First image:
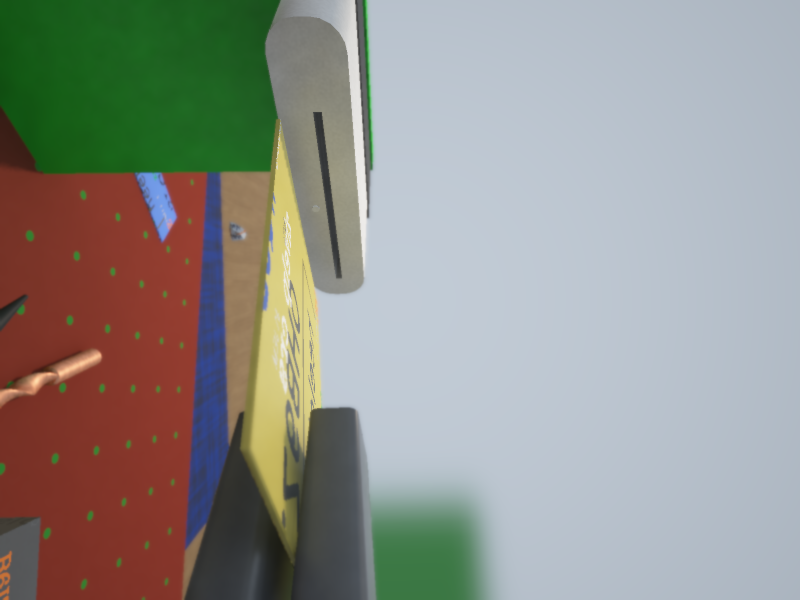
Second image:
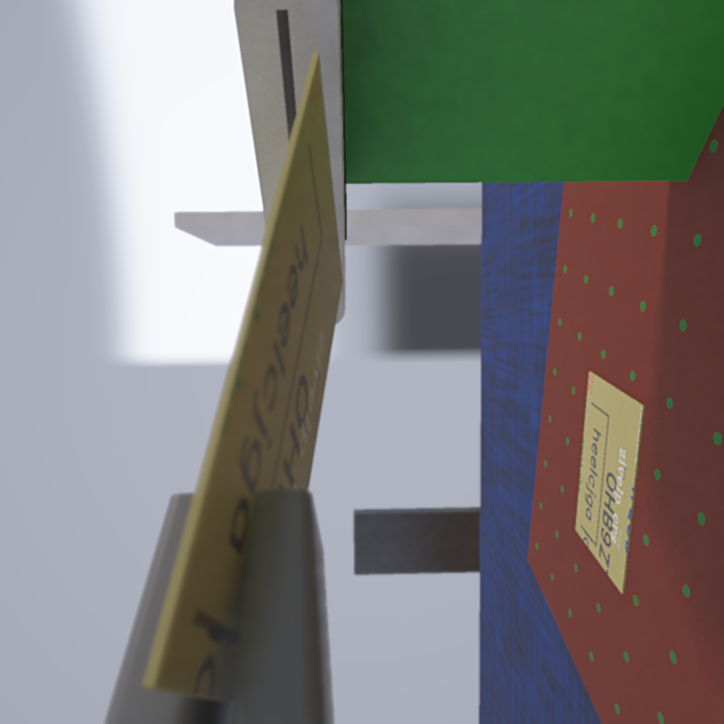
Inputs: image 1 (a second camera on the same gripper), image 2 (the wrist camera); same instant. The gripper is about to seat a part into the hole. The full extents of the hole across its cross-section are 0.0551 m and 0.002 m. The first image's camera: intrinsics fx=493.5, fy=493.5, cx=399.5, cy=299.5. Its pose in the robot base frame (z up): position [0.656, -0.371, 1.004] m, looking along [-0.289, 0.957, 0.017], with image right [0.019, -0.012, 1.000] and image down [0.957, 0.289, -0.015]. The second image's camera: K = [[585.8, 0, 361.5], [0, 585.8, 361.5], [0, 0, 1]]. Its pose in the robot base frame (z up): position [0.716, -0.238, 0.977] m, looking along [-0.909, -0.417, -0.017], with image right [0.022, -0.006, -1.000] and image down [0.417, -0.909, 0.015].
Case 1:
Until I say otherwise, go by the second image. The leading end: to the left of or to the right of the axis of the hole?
Right
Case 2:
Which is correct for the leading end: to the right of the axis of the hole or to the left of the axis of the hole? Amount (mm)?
7.2 mm right
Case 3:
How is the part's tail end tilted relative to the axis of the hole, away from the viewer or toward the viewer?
Away
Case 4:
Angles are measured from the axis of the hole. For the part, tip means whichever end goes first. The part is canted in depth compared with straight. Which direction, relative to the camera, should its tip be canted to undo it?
Away from the camera
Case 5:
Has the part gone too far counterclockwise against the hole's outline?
Yes
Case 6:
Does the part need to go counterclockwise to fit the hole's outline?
No
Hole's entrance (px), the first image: (329, 208)
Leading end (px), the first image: (299, 223)
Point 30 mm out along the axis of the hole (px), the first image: (320, 290)
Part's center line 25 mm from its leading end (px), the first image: (299, 281)
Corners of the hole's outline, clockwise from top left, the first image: (313, 113), (321, 113), (342, 277), (335, 277)
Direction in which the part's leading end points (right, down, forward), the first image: [-0.15, -0.63, 0.76]
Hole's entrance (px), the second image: (295, 163)
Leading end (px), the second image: (331, 188)
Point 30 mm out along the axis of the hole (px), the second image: (286, 259)
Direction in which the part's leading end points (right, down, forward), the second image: [0.11, -0.85, 0.52]
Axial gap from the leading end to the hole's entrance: 7.5 mm
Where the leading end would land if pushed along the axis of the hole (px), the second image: (331, 167)
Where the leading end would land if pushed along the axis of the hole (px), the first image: (302, 205)
